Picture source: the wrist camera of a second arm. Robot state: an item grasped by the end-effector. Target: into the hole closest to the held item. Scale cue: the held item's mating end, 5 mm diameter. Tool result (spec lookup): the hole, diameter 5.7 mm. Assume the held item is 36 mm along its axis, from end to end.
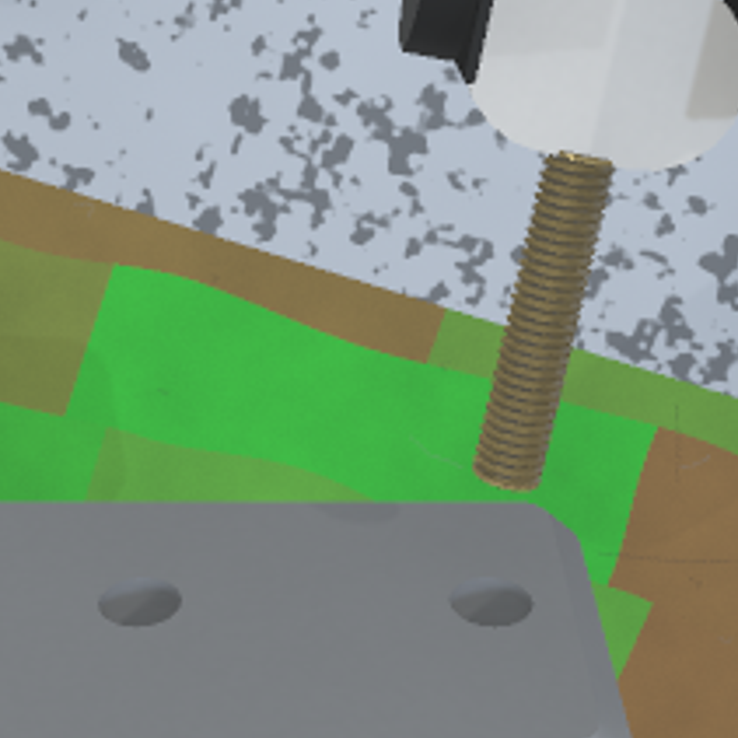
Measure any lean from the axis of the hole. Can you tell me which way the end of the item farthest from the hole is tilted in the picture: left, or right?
Right
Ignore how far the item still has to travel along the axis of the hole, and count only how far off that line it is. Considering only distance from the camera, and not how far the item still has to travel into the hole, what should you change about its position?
Move it closer to the camera
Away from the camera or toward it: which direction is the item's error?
Away from the camera.
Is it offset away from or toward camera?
Away
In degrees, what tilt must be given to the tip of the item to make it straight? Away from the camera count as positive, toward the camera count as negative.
+9°
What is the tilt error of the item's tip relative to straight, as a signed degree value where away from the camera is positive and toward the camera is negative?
-9°
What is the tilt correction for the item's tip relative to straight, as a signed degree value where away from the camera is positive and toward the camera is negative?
+9°
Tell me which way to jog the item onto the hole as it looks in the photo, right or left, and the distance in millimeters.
Left, 0.6 millimeters
